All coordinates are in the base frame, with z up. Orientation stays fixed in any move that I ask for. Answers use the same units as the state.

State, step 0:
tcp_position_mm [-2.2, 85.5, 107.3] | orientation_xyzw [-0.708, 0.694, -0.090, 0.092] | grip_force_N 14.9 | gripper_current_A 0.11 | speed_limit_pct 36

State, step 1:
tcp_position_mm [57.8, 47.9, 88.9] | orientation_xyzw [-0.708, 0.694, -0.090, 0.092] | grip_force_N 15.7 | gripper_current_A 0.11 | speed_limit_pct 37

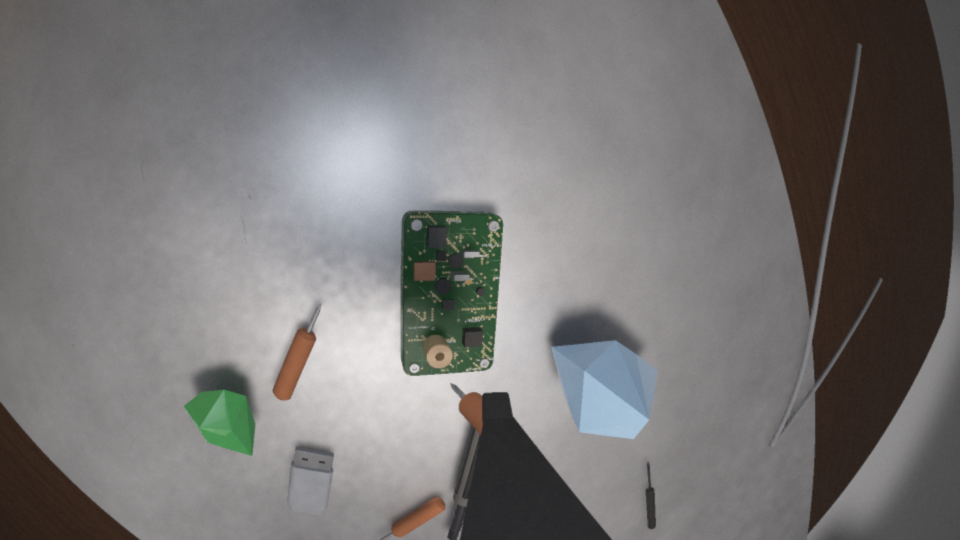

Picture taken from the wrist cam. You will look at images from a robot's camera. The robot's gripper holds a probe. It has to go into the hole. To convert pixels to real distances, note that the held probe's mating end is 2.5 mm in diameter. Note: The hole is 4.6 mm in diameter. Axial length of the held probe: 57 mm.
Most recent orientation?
[-0.708, 0.694, -0.090, 0.092]

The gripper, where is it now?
[57.8, 47.9, 88.9]

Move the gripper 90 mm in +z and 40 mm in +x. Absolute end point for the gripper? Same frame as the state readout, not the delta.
[97.8, 47.9, 178.9]

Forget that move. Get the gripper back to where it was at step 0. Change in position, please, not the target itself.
[-60.0, 37.6, 18.4]
